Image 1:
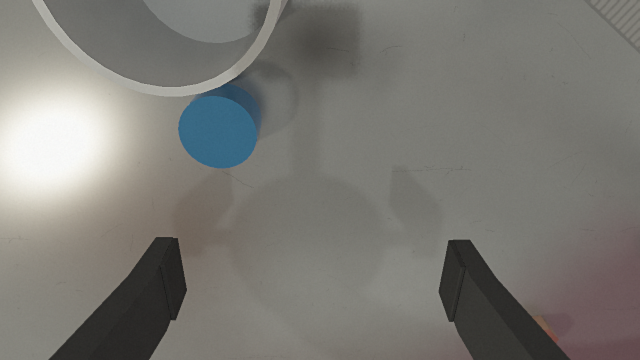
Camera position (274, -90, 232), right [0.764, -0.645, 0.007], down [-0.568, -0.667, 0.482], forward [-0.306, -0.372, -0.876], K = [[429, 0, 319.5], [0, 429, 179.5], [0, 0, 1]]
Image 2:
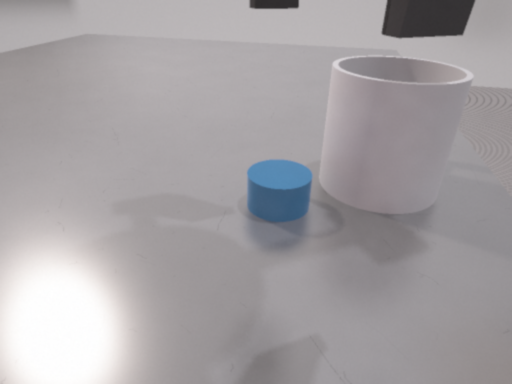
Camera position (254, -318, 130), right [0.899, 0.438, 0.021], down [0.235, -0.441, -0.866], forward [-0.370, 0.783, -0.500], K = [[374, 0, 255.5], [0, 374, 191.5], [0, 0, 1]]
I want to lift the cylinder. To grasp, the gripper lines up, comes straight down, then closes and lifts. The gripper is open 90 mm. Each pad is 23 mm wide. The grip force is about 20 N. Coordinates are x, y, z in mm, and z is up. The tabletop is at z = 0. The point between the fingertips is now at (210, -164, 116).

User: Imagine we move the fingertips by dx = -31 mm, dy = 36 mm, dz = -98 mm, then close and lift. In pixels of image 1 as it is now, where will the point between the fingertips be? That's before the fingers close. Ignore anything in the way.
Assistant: (227, 135)

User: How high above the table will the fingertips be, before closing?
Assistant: 19 mm

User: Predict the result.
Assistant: It's held firmly, and lifts cleanly.
